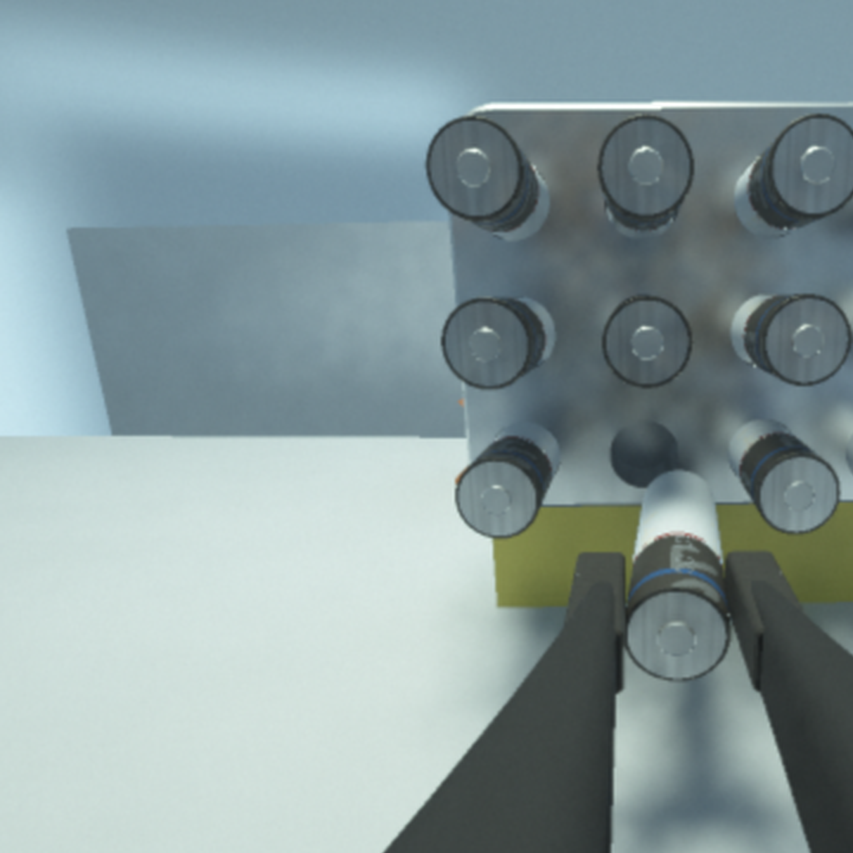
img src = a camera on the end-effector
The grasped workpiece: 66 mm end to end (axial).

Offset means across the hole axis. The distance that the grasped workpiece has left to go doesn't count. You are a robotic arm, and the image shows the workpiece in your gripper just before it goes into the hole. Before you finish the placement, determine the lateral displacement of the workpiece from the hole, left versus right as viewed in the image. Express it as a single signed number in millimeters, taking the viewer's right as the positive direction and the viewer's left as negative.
+8.5 mm
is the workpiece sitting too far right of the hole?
yes
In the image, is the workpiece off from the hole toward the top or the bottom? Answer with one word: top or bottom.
bottom
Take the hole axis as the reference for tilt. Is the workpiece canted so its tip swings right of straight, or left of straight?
Right
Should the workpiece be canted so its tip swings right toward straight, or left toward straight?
Left
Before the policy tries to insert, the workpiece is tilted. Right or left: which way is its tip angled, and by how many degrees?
Right, 4 degrees
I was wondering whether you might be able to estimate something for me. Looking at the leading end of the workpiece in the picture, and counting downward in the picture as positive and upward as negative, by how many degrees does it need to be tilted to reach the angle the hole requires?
+4°
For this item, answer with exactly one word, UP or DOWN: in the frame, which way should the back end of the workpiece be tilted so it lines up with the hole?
UP
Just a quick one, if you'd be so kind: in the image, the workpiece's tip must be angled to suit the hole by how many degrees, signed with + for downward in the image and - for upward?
+4°
